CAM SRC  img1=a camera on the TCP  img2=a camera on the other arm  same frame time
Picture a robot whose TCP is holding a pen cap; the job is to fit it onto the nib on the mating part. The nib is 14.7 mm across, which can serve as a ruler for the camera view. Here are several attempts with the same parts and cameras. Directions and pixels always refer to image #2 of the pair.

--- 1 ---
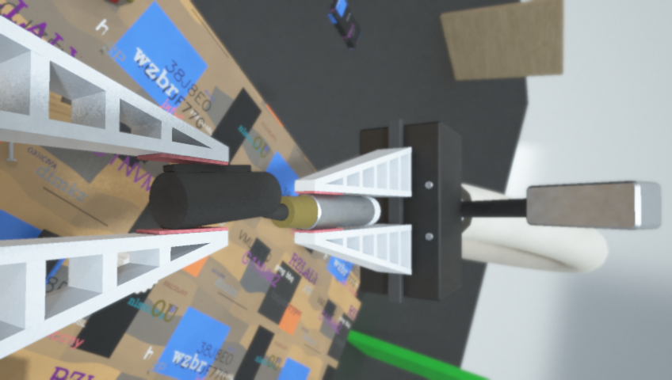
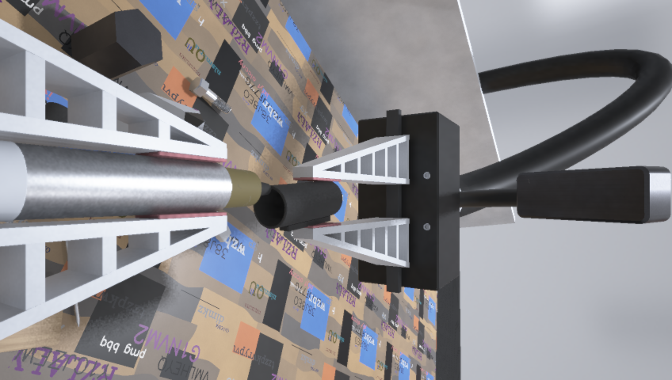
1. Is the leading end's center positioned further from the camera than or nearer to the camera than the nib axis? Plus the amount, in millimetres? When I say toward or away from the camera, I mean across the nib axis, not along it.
0 mm
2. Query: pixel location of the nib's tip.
(266, 189)
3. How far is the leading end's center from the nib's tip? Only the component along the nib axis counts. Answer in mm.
1 mm

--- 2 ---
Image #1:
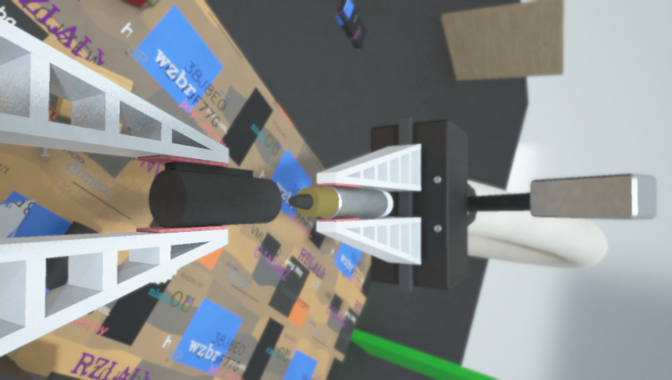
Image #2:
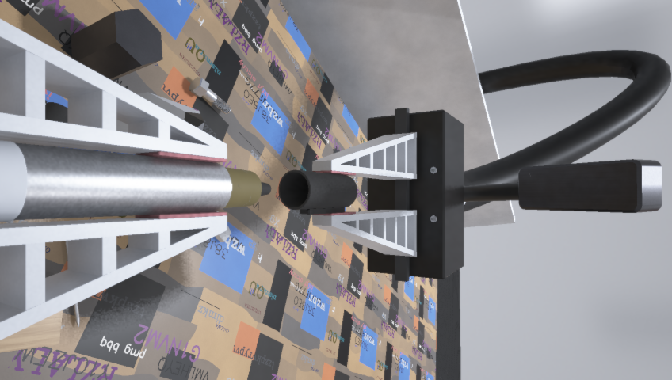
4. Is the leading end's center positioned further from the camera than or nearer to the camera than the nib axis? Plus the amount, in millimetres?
0 mm
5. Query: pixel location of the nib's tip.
(266, 189)
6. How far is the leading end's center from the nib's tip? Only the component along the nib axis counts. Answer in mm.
18 mm

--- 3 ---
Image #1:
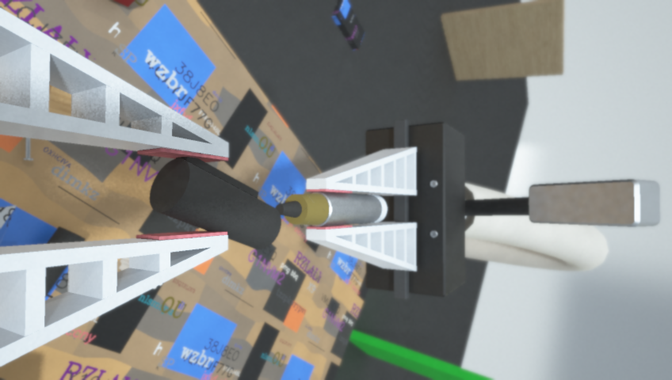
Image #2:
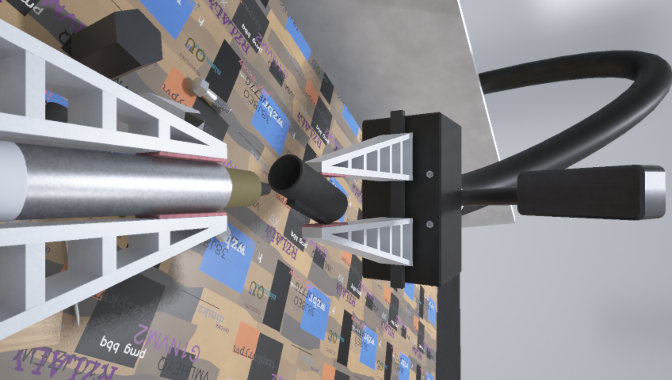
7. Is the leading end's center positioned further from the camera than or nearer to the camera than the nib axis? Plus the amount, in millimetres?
0 mm
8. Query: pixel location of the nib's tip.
(266, 189)
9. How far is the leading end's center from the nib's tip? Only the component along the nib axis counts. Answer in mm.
10 mm

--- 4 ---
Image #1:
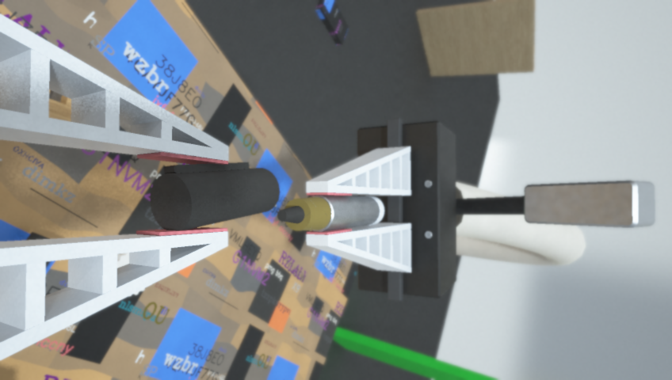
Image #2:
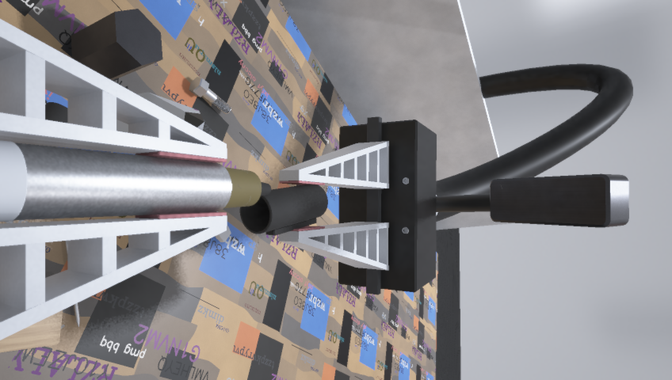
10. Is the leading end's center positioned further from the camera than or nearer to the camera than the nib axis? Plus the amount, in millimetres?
further, 8 mm
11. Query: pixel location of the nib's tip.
(266, 189)
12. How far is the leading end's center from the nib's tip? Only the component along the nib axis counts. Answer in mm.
2 mm

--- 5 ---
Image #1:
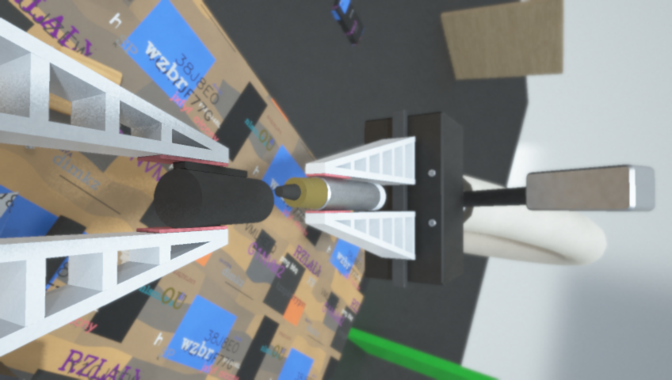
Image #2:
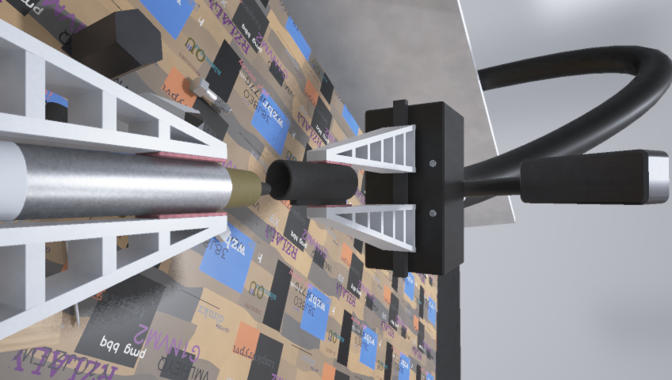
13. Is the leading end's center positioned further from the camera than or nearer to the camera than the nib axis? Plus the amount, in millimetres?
further, 3 mm
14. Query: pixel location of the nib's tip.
(266, 189)
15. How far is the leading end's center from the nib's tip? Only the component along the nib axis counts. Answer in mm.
11 mm
